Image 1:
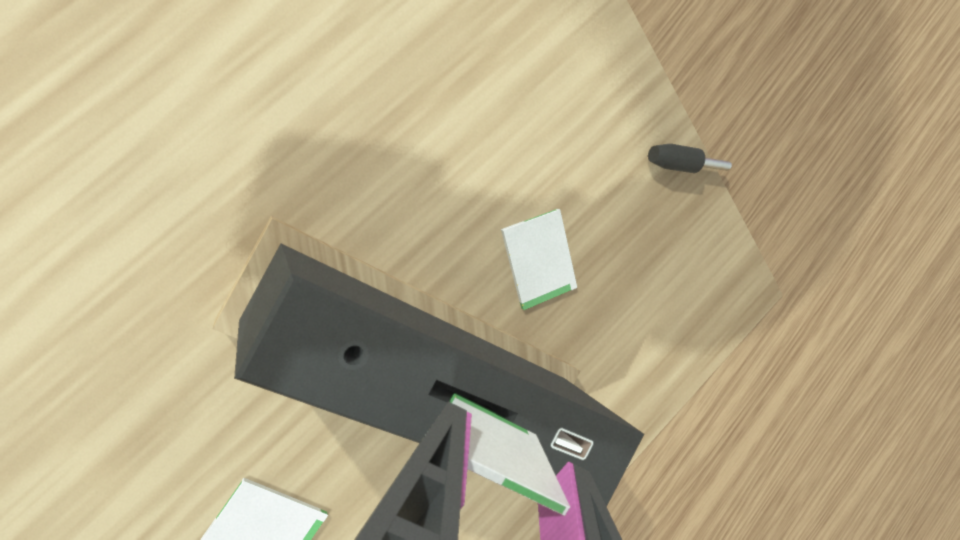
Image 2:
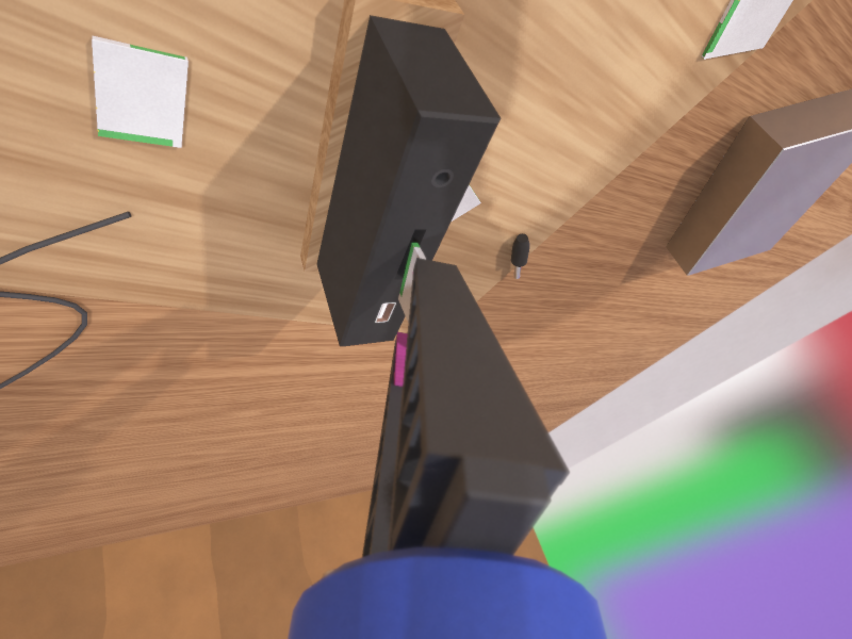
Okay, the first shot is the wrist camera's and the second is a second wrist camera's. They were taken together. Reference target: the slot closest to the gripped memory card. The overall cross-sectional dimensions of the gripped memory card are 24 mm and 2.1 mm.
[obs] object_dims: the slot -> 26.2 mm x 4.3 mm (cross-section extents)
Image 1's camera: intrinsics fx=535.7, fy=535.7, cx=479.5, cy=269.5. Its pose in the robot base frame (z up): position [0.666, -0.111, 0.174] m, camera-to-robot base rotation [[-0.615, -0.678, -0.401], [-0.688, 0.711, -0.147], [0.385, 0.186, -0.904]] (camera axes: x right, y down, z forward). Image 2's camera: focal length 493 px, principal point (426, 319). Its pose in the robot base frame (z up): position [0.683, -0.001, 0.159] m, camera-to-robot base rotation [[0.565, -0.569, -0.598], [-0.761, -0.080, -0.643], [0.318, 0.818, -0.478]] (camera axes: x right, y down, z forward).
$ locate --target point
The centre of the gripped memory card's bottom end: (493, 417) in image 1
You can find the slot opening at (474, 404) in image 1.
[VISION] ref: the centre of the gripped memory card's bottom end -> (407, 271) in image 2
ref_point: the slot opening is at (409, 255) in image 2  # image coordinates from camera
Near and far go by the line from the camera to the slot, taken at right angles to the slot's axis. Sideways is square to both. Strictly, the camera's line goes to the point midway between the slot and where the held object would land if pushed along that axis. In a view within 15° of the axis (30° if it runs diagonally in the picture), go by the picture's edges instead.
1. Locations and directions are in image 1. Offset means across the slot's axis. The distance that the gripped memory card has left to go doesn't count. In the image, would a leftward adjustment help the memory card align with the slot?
Yes

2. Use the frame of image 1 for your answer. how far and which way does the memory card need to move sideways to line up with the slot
1 mm left

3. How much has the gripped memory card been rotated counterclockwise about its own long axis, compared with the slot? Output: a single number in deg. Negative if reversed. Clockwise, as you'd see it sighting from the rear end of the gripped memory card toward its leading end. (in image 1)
0

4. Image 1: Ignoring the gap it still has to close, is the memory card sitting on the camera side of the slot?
No

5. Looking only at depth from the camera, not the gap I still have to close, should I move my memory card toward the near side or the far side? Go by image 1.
Toward the near side.

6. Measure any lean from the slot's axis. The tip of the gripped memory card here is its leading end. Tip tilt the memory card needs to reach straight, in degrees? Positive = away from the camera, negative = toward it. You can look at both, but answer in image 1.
-12°

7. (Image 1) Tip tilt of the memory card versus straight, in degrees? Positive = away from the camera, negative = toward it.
+12°

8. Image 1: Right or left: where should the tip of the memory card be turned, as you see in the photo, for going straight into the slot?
left

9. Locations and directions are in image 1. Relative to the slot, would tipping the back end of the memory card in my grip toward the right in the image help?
Yes
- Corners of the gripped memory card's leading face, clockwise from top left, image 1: (454, 393), (535, 434), (531, 441), (450, 400)
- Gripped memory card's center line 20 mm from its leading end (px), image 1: (506, 456)
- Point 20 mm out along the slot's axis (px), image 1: (508, 441)
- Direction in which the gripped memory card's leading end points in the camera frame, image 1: [-0.11, -0.15, 0.98]
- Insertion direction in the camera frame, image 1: [-0.38, -0.19, 0.90]
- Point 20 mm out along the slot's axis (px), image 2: (427, 301)
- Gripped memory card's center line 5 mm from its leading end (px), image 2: (411, 280)
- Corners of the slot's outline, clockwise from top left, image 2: (414, 229), (426, 229), (404, 279), (394, 279)
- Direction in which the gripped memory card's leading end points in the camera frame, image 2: [-0.30, -0.65, 0.70]
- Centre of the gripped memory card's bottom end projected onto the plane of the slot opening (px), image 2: (404, 264)
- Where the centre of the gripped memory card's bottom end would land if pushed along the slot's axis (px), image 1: (488, 412)
